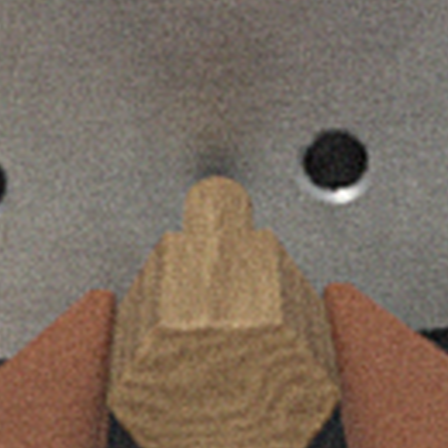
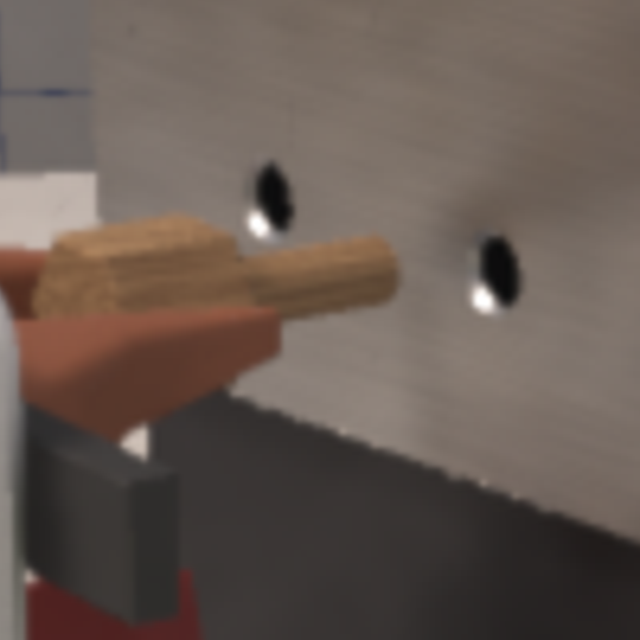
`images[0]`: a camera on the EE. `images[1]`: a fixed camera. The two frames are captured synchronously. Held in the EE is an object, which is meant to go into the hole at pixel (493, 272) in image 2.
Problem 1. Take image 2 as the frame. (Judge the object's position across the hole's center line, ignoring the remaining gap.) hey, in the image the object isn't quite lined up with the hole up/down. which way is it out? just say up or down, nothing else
up
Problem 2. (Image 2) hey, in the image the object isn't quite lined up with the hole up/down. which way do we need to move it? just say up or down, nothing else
down
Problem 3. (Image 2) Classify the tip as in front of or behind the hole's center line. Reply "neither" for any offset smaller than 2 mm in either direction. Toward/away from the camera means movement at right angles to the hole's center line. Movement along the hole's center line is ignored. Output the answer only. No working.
behind
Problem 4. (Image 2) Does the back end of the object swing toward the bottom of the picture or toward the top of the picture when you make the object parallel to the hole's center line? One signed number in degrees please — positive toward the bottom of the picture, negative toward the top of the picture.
0
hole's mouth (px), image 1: (336, 165)
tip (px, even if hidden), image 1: (218, 204)
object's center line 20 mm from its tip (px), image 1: (220, 292)
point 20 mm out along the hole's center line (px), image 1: (360, 242)
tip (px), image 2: (385, 268)
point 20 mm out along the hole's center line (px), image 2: (341, 299)
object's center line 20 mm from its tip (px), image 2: (231, 295)
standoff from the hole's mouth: 4 mm
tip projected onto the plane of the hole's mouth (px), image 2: (417, 263)
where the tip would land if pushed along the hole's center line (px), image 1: (217, 188)
